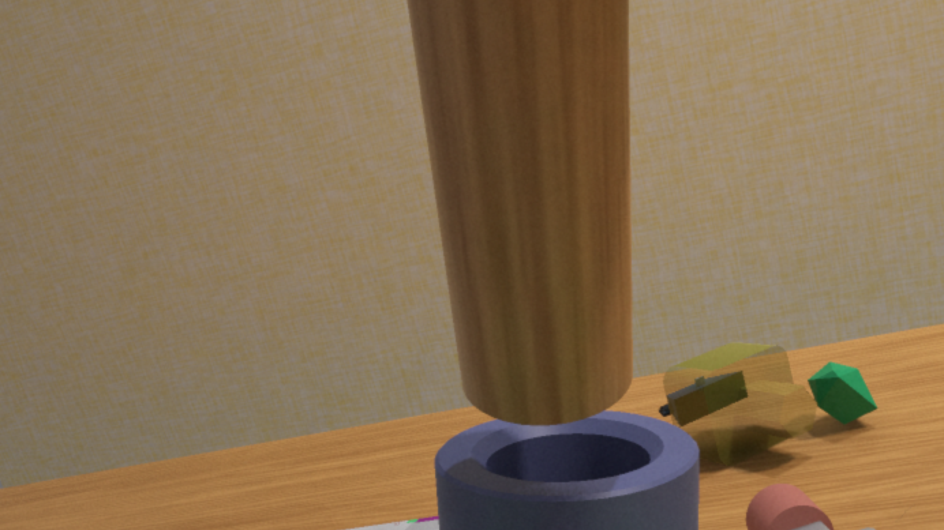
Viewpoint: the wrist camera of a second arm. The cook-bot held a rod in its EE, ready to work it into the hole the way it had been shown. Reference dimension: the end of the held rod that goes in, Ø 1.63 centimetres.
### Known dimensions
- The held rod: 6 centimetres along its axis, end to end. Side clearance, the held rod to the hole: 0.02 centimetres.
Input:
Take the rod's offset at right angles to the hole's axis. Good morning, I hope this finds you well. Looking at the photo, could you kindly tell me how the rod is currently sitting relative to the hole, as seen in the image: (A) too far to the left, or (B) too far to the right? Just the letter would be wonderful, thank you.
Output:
A
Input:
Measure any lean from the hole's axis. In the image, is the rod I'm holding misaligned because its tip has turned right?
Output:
Yes
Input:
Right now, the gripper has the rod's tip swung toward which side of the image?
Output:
Right
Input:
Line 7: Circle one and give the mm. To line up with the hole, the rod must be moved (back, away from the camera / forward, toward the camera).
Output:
Back, away from the camera, 3 mm
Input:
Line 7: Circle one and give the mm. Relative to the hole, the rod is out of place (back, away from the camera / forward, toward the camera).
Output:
Forward, toward the camera, 3 mm
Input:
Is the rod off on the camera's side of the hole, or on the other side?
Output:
the camera's side
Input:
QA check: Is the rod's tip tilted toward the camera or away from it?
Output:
The tip is tilted 19.3° away from the camera.
